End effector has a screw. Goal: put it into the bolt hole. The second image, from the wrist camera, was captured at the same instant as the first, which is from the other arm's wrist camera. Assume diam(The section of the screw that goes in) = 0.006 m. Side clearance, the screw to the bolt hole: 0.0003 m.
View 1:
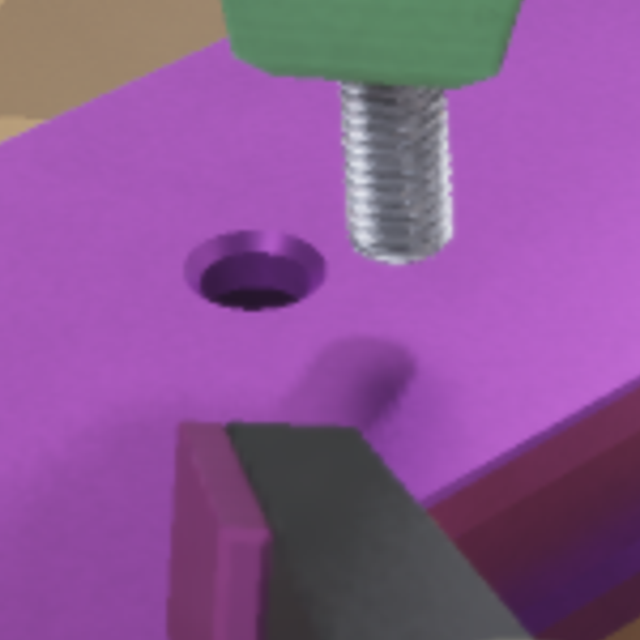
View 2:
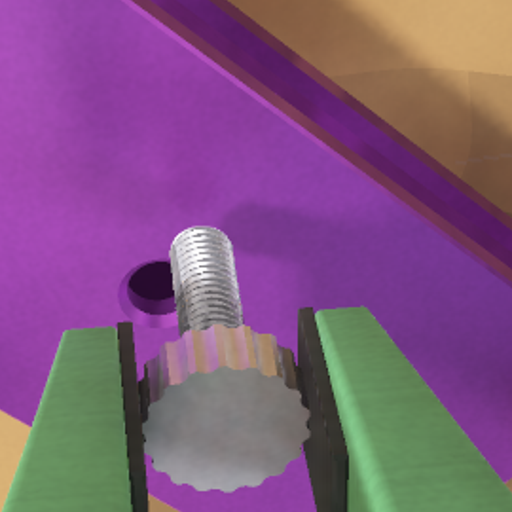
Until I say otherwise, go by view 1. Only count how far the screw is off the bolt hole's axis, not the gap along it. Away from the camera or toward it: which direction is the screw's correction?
Away from the camera.

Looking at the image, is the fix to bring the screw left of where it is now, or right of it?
The fix is to bring it left.

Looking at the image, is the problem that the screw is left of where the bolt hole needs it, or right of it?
It's right of it.

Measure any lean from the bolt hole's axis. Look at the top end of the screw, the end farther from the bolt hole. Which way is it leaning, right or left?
Left
